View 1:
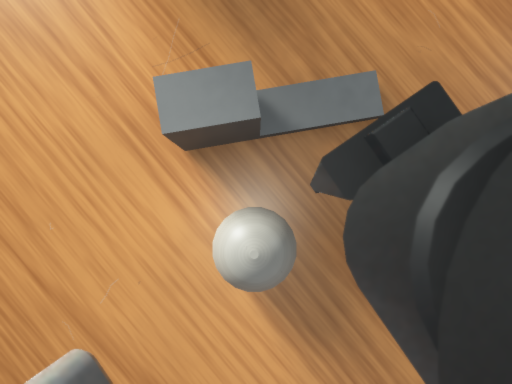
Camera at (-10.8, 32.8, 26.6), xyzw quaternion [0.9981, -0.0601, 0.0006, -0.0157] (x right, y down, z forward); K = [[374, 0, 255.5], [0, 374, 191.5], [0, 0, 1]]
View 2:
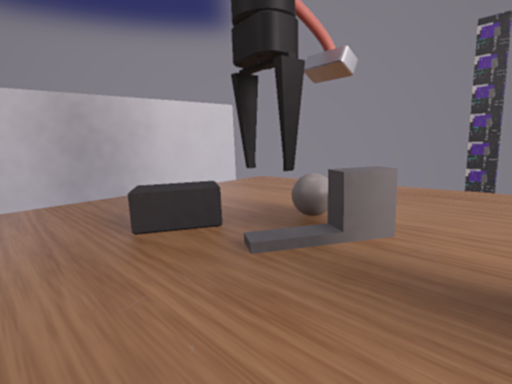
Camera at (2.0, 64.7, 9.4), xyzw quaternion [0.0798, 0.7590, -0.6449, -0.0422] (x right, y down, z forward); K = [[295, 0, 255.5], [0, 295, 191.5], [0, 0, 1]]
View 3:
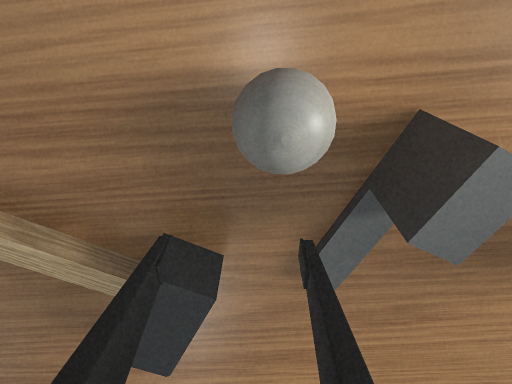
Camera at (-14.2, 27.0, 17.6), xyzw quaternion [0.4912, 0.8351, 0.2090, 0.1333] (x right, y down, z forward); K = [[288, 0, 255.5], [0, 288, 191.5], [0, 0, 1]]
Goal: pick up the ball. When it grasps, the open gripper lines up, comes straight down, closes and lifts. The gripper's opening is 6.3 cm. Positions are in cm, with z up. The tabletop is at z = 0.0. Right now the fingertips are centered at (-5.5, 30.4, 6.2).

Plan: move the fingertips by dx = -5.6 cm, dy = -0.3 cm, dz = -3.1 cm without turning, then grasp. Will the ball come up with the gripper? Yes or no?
Yes
